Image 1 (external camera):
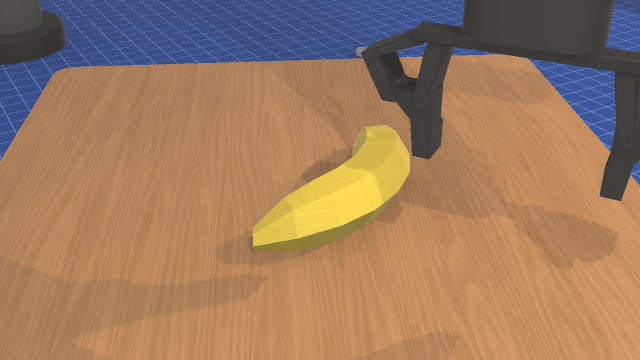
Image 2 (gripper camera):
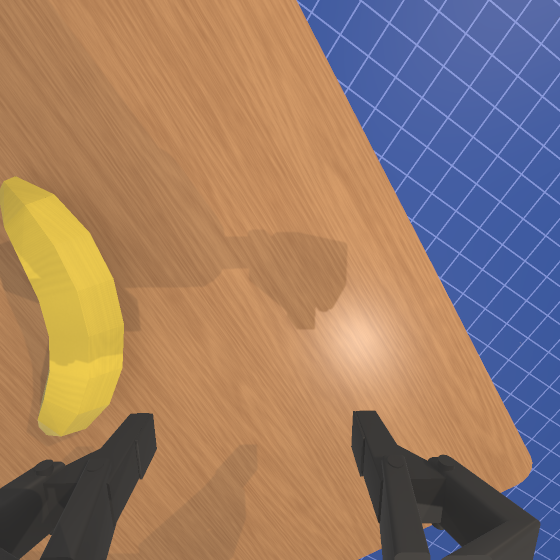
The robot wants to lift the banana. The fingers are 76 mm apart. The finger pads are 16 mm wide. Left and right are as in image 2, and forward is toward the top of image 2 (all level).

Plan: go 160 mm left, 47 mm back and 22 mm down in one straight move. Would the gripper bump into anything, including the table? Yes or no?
No
